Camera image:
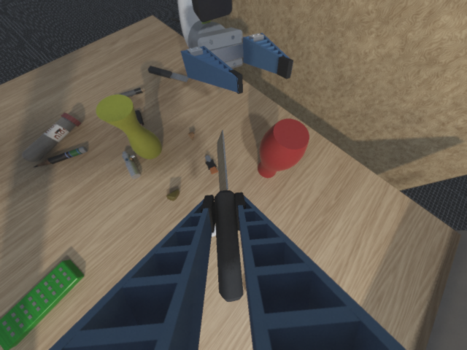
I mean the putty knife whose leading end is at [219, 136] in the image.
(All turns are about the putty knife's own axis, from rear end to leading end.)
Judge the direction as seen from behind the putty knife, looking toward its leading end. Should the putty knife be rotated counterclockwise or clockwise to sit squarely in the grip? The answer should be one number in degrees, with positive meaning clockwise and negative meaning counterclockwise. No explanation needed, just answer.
-19
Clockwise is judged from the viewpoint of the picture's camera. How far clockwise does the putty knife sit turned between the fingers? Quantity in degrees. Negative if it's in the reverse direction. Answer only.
19
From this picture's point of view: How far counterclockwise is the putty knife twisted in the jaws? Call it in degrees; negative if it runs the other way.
-19
